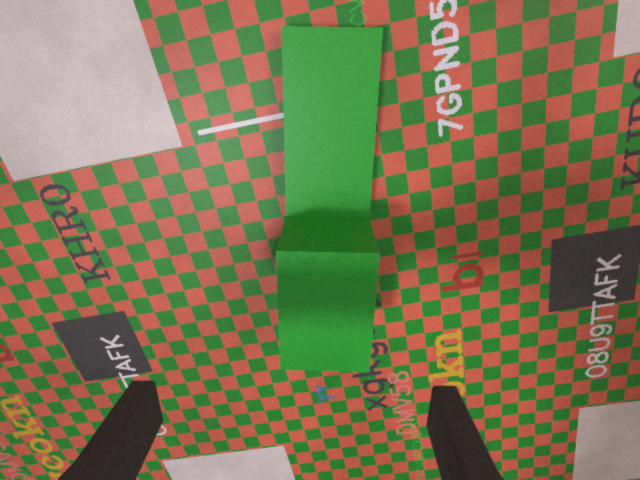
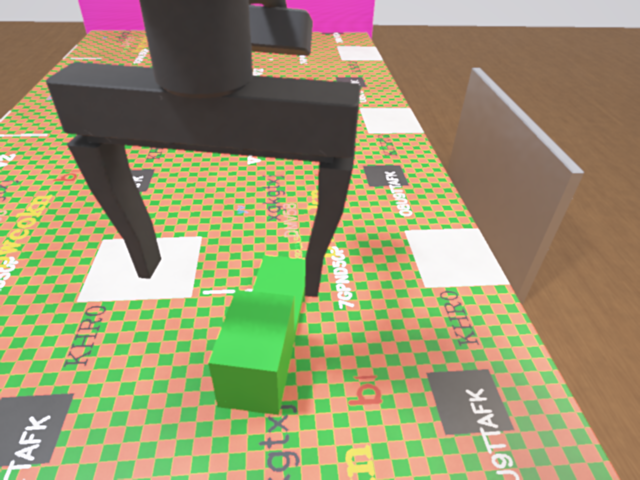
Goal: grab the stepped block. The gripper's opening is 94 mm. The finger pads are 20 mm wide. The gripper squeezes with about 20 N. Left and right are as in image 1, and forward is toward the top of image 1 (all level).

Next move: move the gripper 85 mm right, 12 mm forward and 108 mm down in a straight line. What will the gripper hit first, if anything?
The stepped block
